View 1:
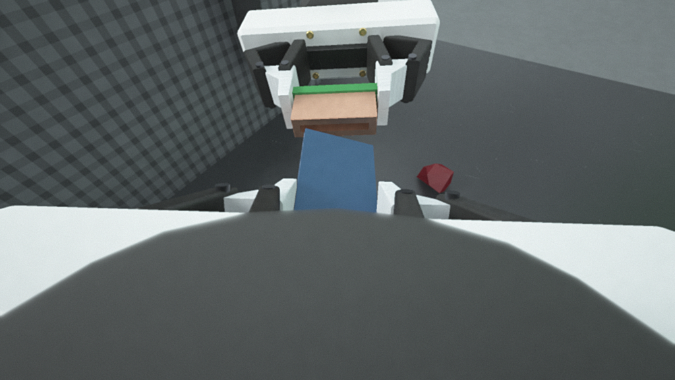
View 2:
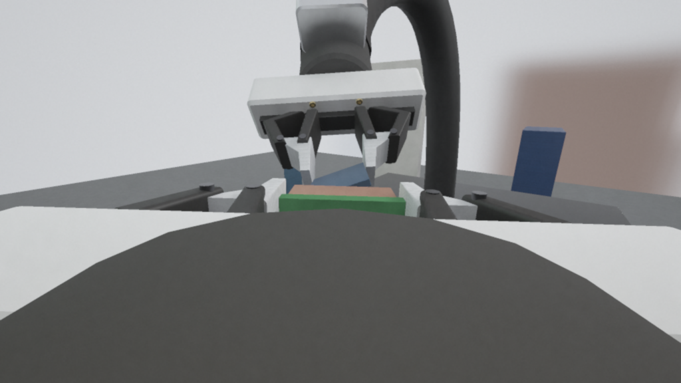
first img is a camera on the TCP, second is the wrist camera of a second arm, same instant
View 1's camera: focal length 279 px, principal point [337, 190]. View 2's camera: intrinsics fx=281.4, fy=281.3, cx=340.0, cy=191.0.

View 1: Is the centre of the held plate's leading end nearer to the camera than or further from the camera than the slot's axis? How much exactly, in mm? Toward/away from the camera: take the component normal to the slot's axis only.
Nearer, 0.3 mm
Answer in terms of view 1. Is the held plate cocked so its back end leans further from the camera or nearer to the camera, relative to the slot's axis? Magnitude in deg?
0.0°
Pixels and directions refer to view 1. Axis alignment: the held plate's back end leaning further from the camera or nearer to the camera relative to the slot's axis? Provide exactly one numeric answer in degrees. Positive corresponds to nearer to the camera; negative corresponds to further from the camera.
0.0
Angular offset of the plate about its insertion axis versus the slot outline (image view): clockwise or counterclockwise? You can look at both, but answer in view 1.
clockwise
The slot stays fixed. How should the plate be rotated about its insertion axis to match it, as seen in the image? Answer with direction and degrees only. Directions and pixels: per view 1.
counterclockwise 21.2 degrees
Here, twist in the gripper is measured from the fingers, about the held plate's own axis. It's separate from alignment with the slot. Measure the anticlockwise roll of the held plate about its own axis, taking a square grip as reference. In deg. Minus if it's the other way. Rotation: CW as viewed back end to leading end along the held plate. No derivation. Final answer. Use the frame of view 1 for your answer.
-16.2
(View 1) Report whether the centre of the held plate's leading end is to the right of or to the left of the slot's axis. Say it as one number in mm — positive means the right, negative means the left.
2.8
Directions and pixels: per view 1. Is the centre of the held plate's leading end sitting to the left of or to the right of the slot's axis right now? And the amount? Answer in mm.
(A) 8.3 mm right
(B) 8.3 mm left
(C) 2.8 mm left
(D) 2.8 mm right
D
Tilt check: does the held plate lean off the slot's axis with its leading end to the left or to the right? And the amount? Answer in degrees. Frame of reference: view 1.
0.0°
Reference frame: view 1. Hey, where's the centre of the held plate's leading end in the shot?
[339, 139]
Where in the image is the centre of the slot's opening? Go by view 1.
[334, 127]
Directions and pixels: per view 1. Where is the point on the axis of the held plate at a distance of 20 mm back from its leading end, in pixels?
[338, 169]
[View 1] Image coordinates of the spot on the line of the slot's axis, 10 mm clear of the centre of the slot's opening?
[333, 140]
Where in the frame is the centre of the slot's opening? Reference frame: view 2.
[342, 199]
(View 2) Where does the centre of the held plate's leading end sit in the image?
[336, 193]
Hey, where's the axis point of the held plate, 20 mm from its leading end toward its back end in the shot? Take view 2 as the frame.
[337, 184]
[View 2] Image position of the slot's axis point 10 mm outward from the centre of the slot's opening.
[342, 193]
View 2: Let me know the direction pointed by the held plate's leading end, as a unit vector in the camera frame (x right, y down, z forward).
[-0.01, 0.26, -0.96]
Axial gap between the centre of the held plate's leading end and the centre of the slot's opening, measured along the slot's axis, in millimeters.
9.2 mm
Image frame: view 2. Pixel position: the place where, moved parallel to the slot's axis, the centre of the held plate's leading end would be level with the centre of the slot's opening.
[336, 198]
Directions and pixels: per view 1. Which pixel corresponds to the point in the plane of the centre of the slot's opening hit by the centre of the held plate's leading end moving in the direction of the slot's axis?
[339, 127]
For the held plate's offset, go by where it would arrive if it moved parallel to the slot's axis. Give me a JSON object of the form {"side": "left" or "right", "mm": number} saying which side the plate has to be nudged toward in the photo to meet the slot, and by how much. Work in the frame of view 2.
{"side": "right", "mm": 2.8}
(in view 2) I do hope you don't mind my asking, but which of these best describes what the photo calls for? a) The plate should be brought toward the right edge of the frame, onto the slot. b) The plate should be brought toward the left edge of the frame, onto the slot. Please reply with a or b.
a
